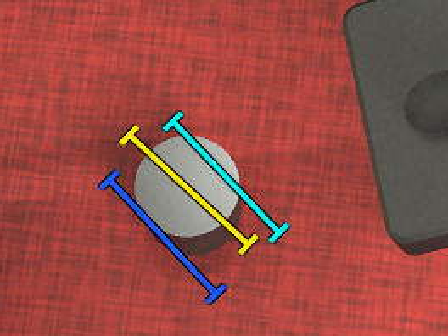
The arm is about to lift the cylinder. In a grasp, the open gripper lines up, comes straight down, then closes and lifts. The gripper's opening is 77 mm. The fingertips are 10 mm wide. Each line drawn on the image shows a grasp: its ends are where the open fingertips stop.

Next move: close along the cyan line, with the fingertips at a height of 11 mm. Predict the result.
It slips out as the fingers close.
